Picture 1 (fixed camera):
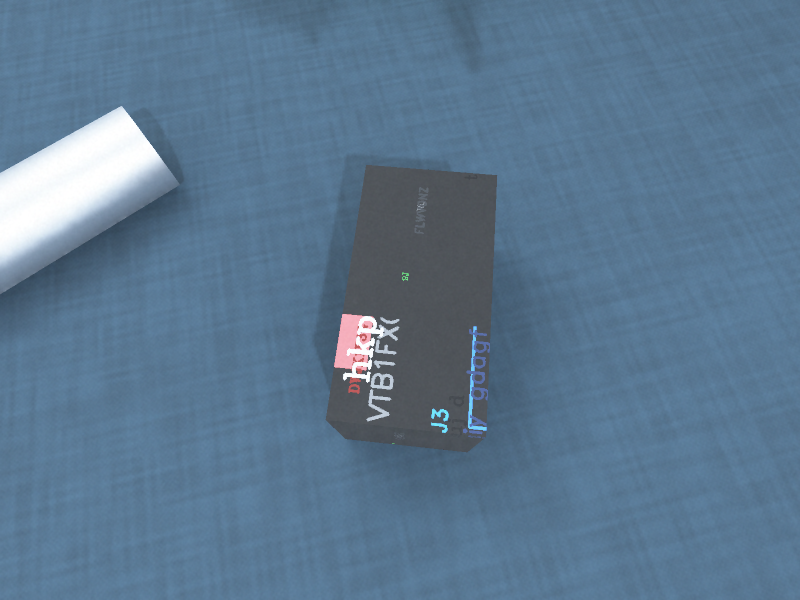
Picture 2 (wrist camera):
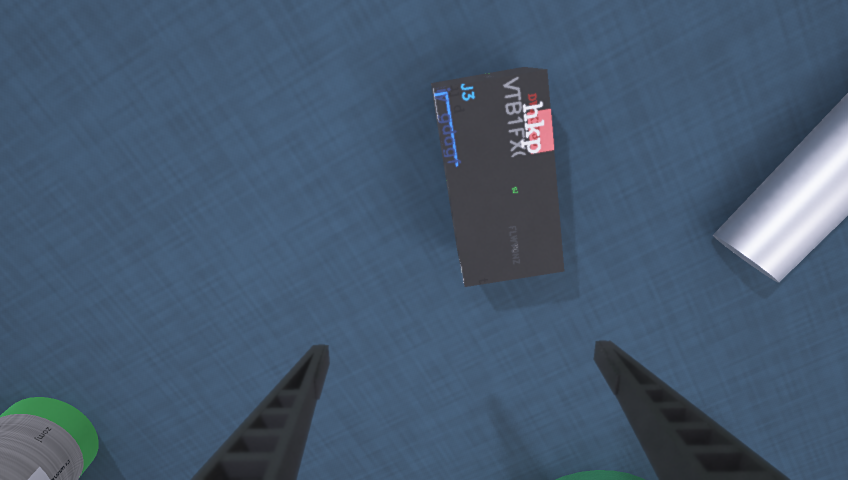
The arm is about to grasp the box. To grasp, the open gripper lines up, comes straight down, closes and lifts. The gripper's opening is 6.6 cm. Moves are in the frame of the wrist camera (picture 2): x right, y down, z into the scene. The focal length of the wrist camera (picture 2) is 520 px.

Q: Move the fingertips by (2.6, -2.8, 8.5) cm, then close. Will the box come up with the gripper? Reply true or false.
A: false

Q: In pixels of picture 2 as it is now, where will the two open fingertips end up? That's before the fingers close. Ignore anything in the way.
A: (430, 241) and (591, 239)
